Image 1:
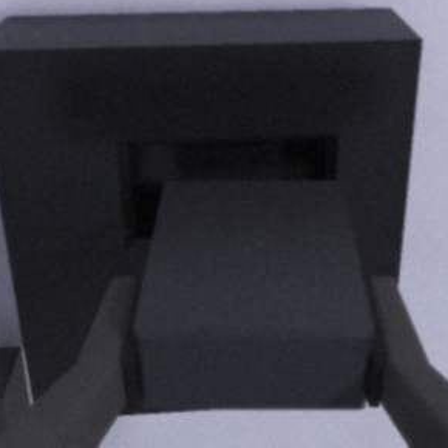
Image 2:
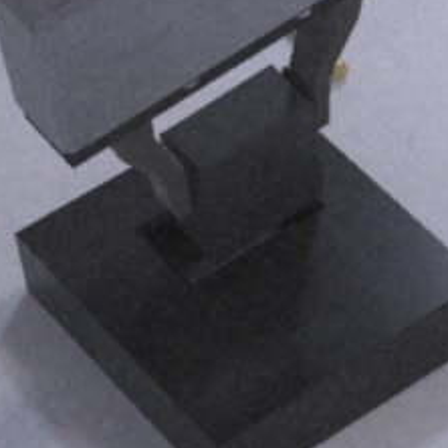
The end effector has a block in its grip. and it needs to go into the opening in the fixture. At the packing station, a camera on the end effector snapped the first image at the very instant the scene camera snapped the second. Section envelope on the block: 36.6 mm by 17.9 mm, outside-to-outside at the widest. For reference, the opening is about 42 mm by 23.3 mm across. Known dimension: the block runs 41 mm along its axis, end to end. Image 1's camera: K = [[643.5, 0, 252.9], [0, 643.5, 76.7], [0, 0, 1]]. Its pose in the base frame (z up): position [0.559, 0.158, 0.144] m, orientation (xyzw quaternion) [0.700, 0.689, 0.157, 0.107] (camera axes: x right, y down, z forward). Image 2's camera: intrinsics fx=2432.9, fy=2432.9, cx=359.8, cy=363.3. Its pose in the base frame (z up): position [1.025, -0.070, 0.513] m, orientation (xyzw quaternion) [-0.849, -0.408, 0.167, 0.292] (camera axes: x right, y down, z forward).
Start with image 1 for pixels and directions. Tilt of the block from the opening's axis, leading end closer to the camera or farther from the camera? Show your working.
Leading end at (253, 213)
30 mm back along its center line: (253, 321)
If it were straight, that would be at (266, 311)
The difference has a component of 8.7 px farther from the camera
At about 4.62 px/mm, that's 8.7 / 4.62 = 1.9 mm
Its back end leans asin(1.9 / 30) = 4° that way, so its leading end points closer to the camera
=> Closer
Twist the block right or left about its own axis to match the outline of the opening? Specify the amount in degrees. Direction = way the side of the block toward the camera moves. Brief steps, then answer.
Across its leading end, its midline runs from (172, 213) to (334, 213)
Matched to the opening, that would run from (172, 213) to (334, 213)
So it's rolled about 0°
=> 0°
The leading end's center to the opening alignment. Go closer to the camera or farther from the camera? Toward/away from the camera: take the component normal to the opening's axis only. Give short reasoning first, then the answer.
Image 1: leading end at (253, 213), opening at (229, 195)
Image 2: leading end at (250, 211), opening at (229, 217)
Let g be the gap along the axis, d the offset away from image 1's camera, and s the offset to the right in image 1
s ≈ 4.6 mm
In image 1 it looks 4.2 mm out along the axis: 0.53 g + 0.85 d - 0.03 s = 4.2
In image 2 it looks 0.9 mm out along the axis: 0.68 g - 0.6 d + 0.42 s = 0.9
Solving: g = 1.9 mm, d = 3.9 mm
=> Closer
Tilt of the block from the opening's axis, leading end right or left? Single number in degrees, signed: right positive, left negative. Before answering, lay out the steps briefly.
Leading end at (253, 213)
30 mm back along its center line: (253, 321)
If it were straight, that would be at (266, 311)
The difference has a component of 13.5 px left
At about 5.84 px/mm, that's 13.5 / 5.84 = 2.3 mm
Its back end leans asin(2.3 / 30) = 4° that way, so its leading end points right
=> 4
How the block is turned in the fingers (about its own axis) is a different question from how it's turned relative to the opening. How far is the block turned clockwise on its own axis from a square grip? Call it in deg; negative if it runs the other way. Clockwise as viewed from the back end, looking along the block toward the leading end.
0
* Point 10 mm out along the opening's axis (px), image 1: (231, 221)
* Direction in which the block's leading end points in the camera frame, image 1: [0.00, -0.43, 0.90]
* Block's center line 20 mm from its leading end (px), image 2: (243, 166)
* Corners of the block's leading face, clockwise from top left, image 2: (182, 227), (283, 161), (318, 196), (216, 263)
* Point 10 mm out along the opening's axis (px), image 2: (226, 192)
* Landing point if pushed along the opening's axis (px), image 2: (251, 216)
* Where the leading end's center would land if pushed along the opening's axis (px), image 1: (252, 208)
